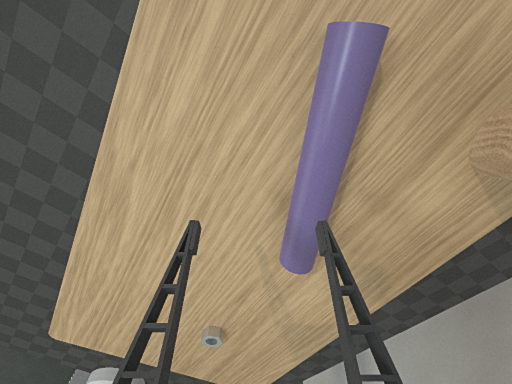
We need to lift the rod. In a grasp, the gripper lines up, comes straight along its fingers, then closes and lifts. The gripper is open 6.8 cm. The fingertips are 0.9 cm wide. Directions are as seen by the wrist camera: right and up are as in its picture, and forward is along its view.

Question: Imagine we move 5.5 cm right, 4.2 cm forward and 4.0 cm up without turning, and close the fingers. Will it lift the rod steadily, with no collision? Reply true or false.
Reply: true

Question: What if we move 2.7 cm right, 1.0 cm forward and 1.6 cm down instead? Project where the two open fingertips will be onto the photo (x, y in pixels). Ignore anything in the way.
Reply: (247, 246) and (355, 247)

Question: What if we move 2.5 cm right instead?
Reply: (242, 223) and (358, 224)

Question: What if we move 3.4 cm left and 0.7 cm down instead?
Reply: (142, 235) and (257, 235)
